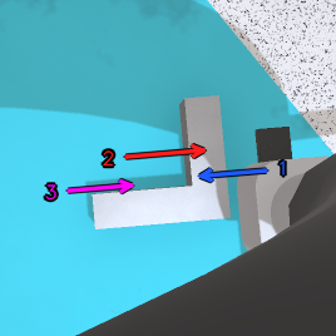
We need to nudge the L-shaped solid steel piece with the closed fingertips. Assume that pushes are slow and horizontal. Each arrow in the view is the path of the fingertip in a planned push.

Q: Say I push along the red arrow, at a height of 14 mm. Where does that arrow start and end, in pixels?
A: From (126, 156) to (203, 150)

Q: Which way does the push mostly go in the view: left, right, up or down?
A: right

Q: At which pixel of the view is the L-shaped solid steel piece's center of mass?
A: (176, 180)

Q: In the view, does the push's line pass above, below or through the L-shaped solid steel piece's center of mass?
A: Above it

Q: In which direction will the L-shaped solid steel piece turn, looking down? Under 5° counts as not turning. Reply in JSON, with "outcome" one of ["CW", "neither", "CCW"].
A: {"outcome": "CW"}
